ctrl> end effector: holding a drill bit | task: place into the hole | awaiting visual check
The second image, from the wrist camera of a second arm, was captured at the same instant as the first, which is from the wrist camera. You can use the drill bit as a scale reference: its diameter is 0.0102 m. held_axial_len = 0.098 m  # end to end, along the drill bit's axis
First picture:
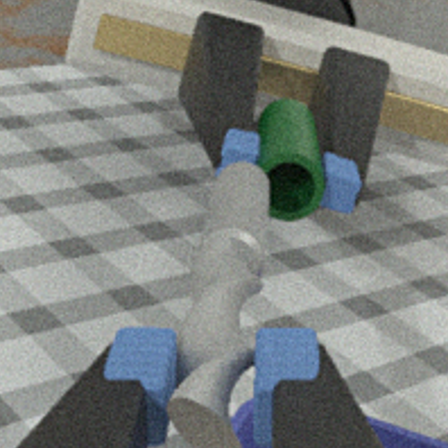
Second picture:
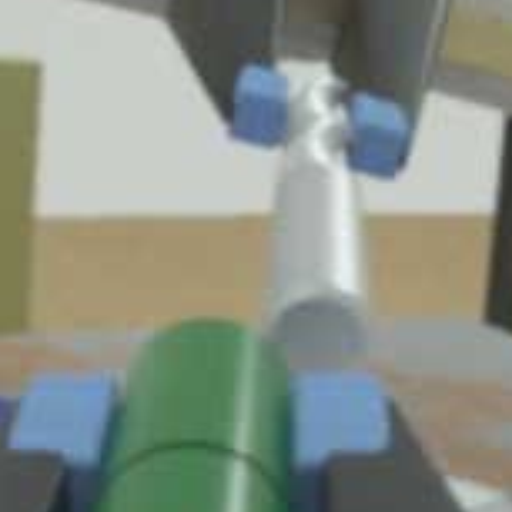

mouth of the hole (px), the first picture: (288, 187)
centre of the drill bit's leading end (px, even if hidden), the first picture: (242, 187)
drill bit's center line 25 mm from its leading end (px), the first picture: (236, 226)
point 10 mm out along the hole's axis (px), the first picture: (289, 201)
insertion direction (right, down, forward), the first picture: [-0.02, -0.37, 0.93]
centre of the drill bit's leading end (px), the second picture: (317, 339)
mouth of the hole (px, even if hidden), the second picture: (208, 395)
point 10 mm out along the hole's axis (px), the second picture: (213, 353)
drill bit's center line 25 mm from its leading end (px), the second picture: (317, 254)
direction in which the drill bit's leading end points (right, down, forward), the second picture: [-0.02, 0.35, -0.94]
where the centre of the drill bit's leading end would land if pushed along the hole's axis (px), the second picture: (319, 386)
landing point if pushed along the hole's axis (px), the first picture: (243, 171)
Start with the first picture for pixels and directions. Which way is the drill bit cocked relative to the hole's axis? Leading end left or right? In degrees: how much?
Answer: 0.8° right
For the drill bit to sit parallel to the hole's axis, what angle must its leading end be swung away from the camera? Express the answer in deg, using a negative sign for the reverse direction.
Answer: -0.8
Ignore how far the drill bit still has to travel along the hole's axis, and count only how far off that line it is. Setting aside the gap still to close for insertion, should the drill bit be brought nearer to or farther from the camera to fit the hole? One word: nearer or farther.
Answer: farther
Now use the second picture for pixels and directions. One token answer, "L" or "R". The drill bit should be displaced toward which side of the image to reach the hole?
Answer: L
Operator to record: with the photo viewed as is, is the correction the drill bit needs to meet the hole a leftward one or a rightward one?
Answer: Leftward
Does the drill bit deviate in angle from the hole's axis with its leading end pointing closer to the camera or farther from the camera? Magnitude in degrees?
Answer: 0.6° farther
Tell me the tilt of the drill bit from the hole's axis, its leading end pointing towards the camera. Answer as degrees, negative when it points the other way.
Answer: -0.6
